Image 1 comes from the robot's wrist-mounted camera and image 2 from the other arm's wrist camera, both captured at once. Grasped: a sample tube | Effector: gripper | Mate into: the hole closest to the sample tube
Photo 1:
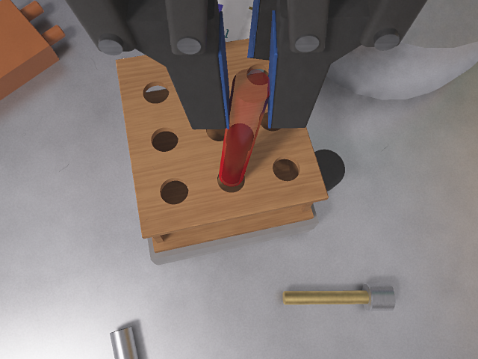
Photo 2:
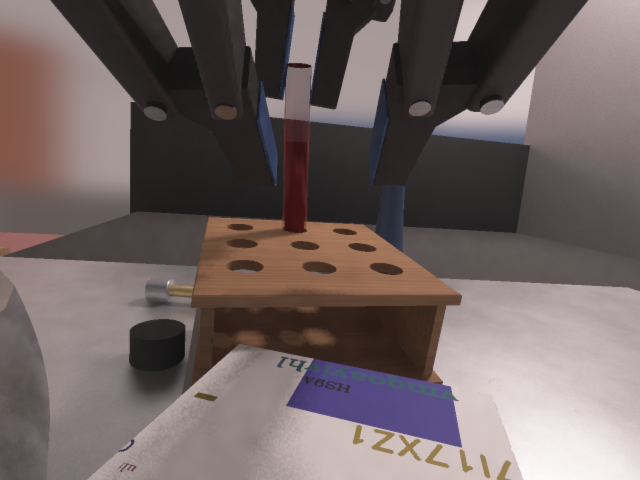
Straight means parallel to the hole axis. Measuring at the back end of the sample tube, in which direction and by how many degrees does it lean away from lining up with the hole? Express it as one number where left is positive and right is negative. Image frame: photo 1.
-4°
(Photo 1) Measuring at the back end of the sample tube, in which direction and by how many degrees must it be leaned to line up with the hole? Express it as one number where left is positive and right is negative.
+4°
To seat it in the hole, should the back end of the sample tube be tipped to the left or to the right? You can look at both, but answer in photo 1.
left
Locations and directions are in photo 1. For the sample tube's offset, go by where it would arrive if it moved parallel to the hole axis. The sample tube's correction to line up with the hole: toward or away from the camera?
Toward
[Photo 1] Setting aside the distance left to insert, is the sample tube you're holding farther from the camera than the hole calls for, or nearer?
Farther
